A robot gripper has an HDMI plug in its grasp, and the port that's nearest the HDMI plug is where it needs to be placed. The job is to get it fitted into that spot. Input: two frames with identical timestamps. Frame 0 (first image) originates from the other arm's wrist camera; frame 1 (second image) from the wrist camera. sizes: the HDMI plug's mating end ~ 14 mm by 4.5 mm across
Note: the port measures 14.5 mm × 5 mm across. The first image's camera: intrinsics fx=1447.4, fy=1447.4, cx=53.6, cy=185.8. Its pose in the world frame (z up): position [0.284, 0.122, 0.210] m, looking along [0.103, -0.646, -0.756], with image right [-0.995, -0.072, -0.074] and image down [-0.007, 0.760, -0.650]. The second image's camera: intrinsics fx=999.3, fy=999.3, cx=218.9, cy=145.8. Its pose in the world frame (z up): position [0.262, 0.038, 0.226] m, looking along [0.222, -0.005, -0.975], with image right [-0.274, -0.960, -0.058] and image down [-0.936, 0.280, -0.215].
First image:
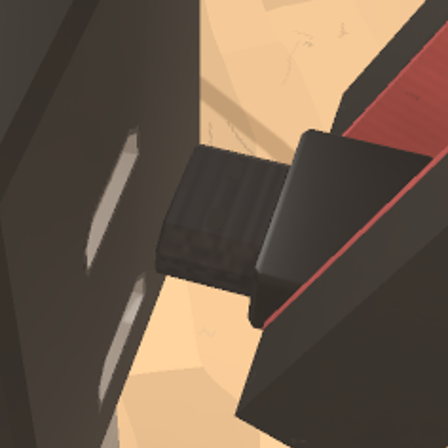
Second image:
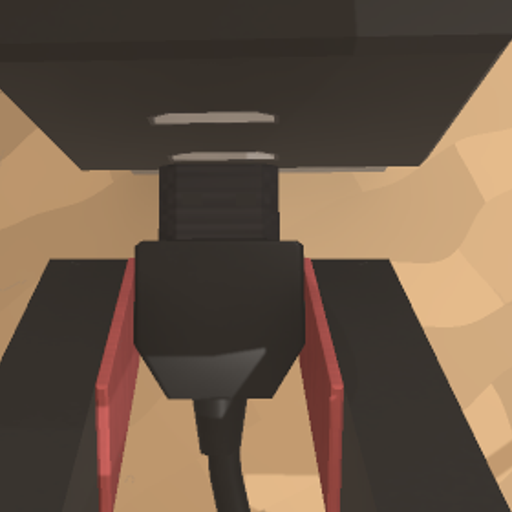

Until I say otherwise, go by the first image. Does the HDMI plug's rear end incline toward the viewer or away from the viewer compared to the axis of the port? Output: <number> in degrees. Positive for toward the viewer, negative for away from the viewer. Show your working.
Tip at (177, 199)
10 mm back along its center line: (286, 226)
If it were straight, that would be at (287, 223)
The difference has a component of 0.4 px away from the viewer
At about 1.35 px/mm, that's 0.4 / 1.35 = 0.3 mm
Its rear end leans asin(0.3 / 10) = 2° that way, so its tip points toward the viewer
Final answer: -2
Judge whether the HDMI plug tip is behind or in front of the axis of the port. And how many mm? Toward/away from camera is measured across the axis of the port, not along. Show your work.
The first image: tip at (177, 199), port at (112, 193)
The second image: tip at (218, 166), port at (213, 117)
Let g be the gap along the axis, d the offset away from the first image's camera, and s the offset downward in the first image
s ≈ -0.8 mm
In the first image it looks 5.9 mm out along the axis: 0.97 g + 0.24 d = 5.9
In the second image it looks 0.7 mm across the axis (right is positive): 0.67 d - 0.74 s = 0.7
Solving: g = 6.0 mm, d = 0.2 mm
Final answer: behind, 0.2 mm
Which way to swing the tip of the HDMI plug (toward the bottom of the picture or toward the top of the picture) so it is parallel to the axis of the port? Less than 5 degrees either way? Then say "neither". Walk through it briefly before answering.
Tip at (177, 199)
10 mm back along its center line: (286, 226)
If it were straight, that would be at (287, 223)
The difference has a component of 2.5 px toward the bottom of the picture
At about 11.36 px/mm, that's 2.5 / 11.36 = 0.2 mm
Its rear end leans asin(0.2 / 10) = 1° that way, so its tip points toward the top of the picture
Final answer: neither
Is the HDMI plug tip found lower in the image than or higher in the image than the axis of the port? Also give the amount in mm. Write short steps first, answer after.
Tip at (177, 199), port at (112, 193)
Gap along the axis ≈ 6.0 mm
Pushed straight in, it lands at (114, 185)
Its miss has a component of 8.9 px toward the top of the picture
Scale that way ≈ 10.99 px/mm
Offset = 8.9 / 10.99 = 0.8 mm
Final answer: higher, 0.8 mm
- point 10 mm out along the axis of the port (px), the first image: (218, 217)
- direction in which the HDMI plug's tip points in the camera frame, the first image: [-0.94, -0.24, 0.25]
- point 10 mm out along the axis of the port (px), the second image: (213, 200)
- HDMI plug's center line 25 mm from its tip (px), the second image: (219, 384)
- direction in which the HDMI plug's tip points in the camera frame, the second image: [0.00, -0.98, 0.18]
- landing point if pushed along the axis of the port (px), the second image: (218, 116)
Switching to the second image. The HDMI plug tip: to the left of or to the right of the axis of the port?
right
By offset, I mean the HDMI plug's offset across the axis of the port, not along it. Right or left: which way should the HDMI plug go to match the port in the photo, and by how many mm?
Left, 0.7 mm
